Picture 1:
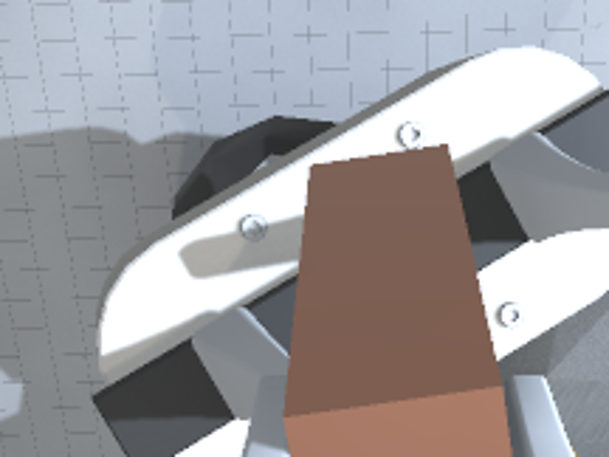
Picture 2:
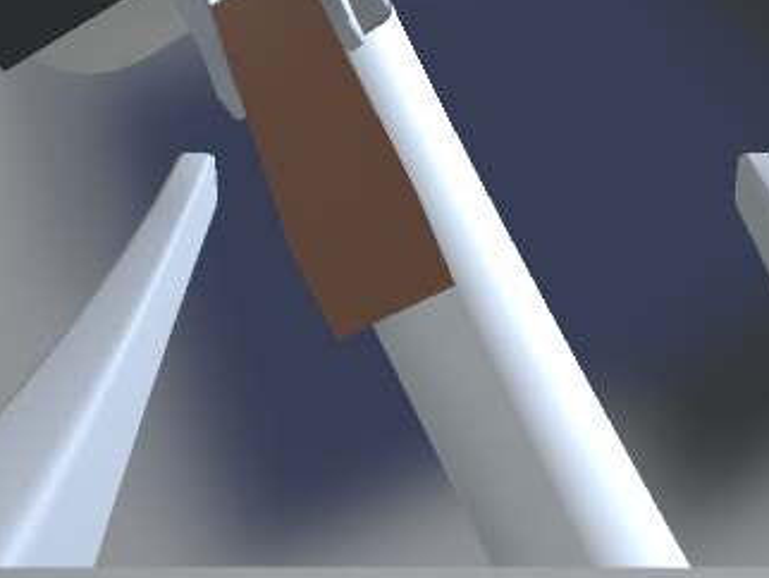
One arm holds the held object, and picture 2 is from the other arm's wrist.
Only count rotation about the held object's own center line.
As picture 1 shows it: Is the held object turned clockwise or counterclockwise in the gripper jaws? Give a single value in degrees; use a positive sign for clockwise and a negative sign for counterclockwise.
-9
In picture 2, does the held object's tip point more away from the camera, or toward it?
toward
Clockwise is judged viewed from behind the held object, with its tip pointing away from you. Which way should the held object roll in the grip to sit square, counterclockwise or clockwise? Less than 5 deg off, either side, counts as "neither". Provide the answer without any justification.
clockwise
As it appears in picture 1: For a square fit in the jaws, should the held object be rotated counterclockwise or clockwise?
clockwise
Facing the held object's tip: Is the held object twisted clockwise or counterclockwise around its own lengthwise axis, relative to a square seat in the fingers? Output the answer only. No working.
clockwise
